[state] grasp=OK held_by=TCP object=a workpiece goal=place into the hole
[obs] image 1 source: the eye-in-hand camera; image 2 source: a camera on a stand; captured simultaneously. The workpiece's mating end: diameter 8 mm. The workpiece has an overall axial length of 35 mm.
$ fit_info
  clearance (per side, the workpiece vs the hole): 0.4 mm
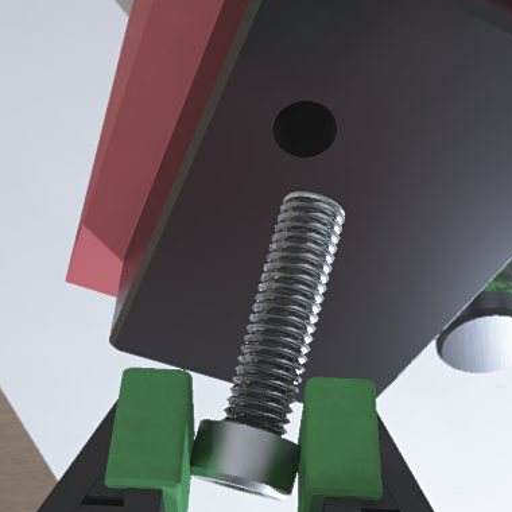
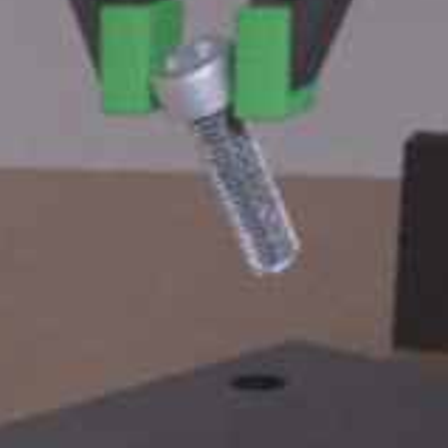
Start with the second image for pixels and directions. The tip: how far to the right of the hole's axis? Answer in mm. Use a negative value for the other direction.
2
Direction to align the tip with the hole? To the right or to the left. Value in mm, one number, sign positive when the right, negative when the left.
-2
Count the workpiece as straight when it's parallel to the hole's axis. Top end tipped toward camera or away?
toward
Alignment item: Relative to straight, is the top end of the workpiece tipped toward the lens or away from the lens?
The top end is tipped 20° toward the lens.
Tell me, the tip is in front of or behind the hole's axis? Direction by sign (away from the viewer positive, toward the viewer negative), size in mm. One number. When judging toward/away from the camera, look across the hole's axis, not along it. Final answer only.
2
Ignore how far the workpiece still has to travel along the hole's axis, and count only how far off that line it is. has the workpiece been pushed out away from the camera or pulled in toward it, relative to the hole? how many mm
pushed out away from the camera, 2 mm
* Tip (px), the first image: (314, 206)
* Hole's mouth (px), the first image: (304, 130)
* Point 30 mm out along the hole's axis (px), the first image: (305, 288)
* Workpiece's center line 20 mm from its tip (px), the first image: (271, 362)
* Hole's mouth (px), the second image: (258, 382)
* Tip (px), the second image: (273, 258)
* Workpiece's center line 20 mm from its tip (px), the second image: (227, 147)
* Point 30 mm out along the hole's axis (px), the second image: (265, 183)
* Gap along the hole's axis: 19 mm
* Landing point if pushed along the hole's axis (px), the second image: (269, 379)
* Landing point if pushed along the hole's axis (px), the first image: (313, 115)
